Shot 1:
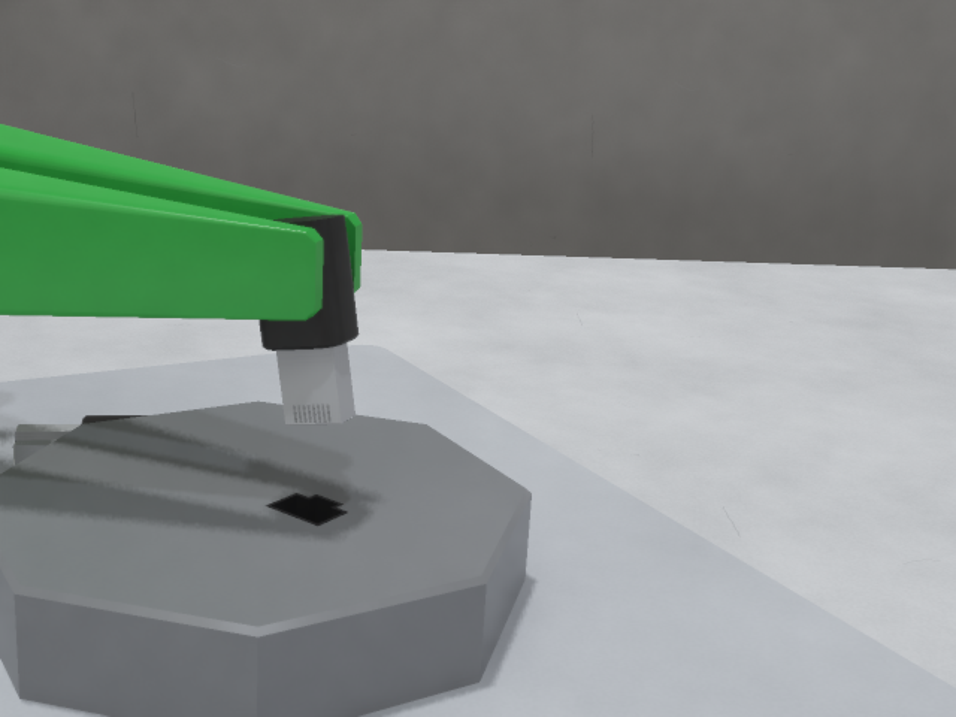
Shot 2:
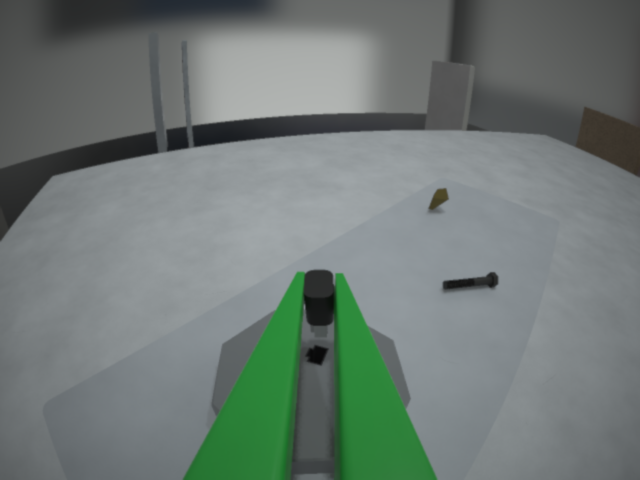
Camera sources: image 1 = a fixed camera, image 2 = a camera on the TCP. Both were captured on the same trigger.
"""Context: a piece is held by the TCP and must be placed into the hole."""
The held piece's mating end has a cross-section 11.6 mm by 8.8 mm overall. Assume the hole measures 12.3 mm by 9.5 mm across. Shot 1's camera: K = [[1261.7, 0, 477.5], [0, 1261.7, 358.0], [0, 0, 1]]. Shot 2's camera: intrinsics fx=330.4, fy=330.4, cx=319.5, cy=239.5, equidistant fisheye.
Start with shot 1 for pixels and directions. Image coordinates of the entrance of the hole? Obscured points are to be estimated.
[307, 509]
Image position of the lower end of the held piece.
[320, 420]
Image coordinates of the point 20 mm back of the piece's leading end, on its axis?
[308, 317]
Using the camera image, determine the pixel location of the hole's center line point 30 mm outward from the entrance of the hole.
[310, 362]
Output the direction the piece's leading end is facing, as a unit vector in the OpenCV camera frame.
[0.10, 0.98, 0.18]
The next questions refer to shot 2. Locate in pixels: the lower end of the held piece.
[321, 328]
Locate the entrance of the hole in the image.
[318, 355]
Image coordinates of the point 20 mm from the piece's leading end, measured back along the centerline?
[319, 307]
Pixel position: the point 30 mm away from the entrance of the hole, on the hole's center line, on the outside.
[319, 318]
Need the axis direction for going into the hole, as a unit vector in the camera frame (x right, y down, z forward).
[-0.03, 0.85, 0.52]
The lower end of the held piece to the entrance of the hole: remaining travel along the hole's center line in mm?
19.2 mm
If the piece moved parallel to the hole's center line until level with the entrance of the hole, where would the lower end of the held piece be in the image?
[320, 351]
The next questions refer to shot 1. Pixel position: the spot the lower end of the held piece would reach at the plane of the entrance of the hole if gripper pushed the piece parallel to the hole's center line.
[318, 514]
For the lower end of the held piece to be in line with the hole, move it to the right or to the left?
Left
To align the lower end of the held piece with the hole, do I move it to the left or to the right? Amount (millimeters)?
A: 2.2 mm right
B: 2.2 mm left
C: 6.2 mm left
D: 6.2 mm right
B
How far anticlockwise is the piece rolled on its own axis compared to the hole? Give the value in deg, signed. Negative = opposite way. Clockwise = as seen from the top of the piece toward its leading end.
17
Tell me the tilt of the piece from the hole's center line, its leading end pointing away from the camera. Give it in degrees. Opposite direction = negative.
-8
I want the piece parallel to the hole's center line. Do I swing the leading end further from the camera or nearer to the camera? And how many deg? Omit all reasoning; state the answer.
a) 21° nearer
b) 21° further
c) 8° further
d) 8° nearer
c
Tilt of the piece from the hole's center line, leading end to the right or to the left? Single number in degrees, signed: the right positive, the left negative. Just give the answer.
8
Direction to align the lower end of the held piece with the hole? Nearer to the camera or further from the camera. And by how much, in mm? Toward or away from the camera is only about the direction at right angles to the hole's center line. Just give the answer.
2.3 mm further
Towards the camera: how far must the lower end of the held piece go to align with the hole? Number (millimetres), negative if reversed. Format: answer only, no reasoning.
-2.3
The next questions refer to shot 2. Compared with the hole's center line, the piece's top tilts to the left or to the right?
Left
